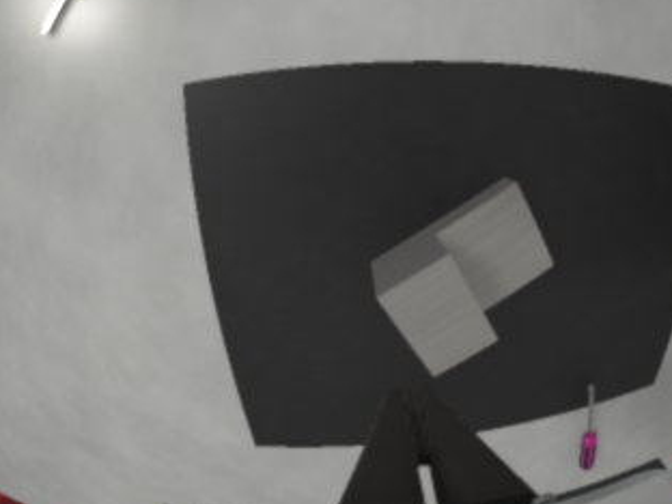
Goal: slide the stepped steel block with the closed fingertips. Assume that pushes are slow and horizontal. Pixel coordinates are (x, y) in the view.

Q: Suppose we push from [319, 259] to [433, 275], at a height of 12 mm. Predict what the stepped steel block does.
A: It slides along with almost no turn.
